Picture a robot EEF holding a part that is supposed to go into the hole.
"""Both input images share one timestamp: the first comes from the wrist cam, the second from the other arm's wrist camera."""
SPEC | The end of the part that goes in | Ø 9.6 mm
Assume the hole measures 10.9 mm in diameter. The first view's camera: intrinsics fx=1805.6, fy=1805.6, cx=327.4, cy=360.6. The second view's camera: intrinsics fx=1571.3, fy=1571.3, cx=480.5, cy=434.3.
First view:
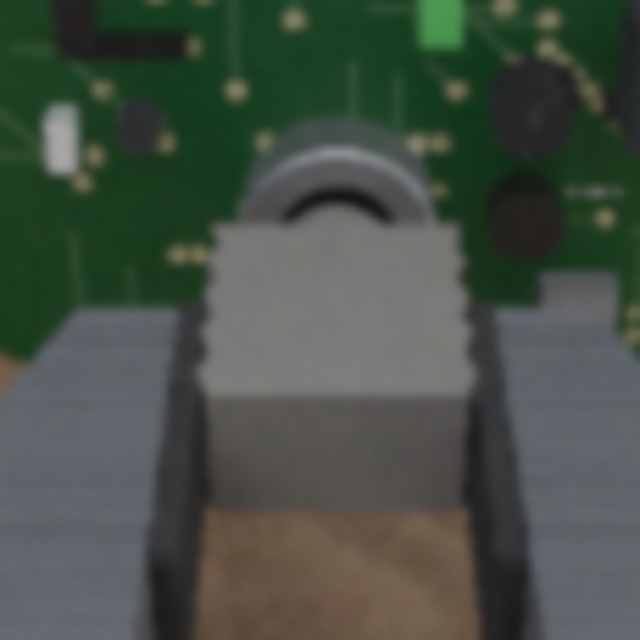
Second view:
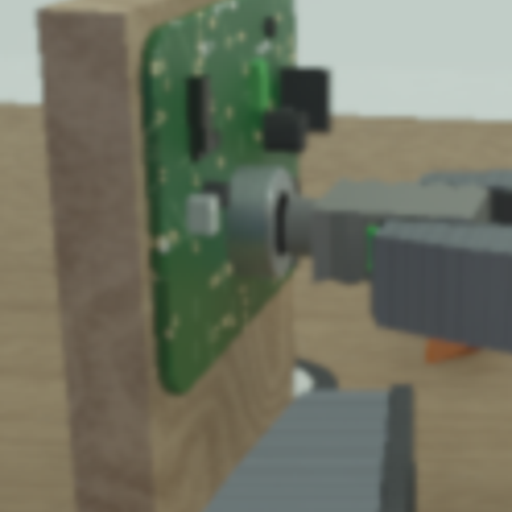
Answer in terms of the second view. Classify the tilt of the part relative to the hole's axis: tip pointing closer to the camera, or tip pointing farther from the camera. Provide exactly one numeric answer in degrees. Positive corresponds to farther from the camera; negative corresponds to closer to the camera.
0
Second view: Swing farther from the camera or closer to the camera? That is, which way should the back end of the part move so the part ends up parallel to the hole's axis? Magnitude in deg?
0°
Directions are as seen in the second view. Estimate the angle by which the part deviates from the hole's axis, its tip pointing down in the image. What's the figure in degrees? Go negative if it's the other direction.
0
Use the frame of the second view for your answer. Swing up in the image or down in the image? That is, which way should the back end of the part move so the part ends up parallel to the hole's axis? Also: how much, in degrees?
0°
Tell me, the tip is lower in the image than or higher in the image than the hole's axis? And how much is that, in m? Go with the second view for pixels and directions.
0.0004 m lower
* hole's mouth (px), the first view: [337, 239]
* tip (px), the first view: [335, 251]
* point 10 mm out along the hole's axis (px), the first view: [338, 299]
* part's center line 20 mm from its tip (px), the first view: [336, 379]
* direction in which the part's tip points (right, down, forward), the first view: [0.00, -0.56, 0.83]
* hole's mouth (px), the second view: [282, 223]
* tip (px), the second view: [291, 226]
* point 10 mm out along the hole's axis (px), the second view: [344, 227]
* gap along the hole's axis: 0.0015 m
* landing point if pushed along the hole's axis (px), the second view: [282, 226]
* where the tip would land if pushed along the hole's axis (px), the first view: [335, 242]
